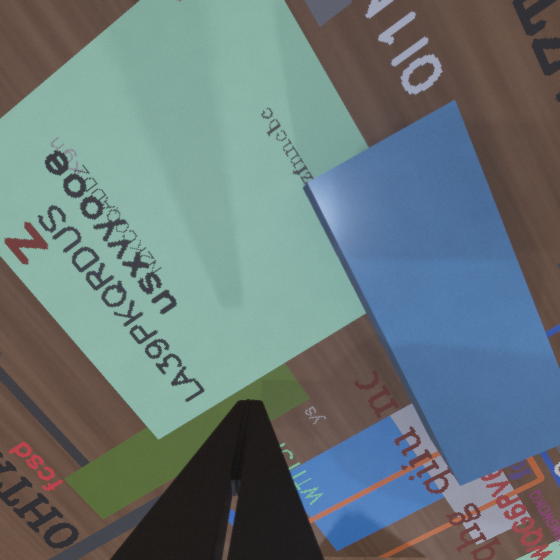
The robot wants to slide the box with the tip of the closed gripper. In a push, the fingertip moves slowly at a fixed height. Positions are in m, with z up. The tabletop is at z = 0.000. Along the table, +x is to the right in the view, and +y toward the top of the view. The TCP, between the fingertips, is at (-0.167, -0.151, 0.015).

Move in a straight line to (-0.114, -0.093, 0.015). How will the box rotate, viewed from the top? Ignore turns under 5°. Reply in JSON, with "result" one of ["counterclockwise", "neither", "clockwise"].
{"result": "clockwise"}
